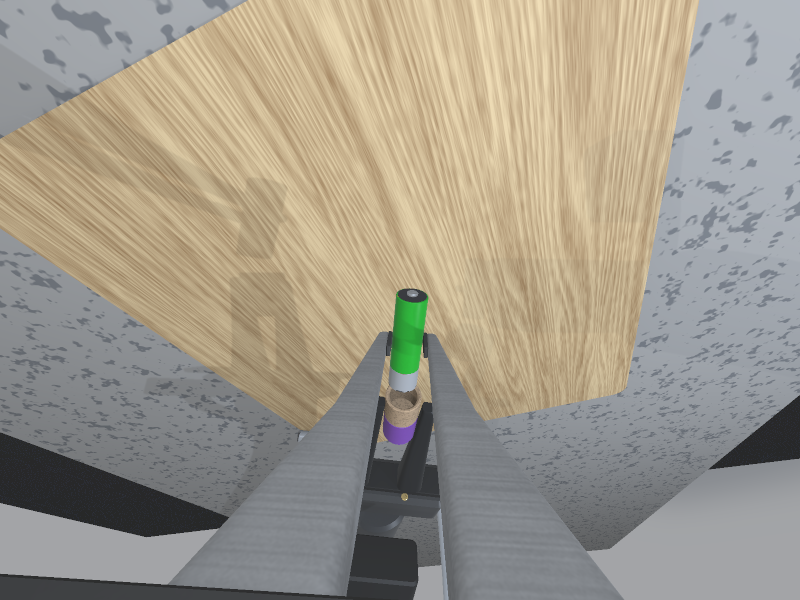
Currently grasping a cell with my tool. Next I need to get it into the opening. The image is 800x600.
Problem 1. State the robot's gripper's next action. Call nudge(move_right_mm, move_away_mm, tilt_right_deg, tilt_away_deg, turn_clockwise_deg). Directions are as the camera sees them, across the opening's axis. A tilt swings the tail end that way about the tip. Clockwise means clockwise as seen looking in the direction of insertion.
nudge(1.5, 0.9, 1, -16, 0)

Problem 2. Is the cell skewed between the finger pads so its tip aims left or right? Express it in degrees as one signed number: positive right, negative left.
-3

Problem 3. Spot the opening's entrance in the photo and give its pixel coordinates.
(403, 394)

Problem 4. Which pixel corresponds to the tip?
(402, 382)

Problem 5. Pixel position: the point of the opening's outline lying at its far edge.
(405, 382)

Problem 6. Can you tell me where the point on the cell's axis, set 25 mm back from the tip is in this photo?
(407, 341)

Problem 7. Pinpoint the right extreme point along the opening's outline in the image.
(417, 397)

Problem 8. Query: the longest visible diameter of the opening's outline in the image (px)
28

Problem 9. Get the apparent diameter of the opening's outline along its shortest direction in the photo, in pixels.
25

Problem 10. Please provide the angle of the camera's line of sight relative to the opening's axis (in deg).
31

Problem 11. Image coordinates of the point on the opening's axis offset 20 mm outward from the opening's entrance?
(406, 373)

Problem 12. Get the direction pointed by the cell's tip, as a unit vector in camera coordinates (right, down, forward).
[-0.08, 0.89, 0.45]

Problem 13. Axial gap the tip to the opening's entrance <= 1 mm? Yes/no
no

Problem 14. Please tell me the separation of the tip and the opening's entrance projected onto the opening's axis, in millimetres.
13

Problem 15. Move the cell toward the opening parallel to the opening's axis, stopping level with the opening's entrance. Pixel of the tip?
(400, 396)

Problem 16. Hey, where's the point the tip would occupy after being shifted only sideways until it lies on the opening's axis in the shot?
(405, 381)
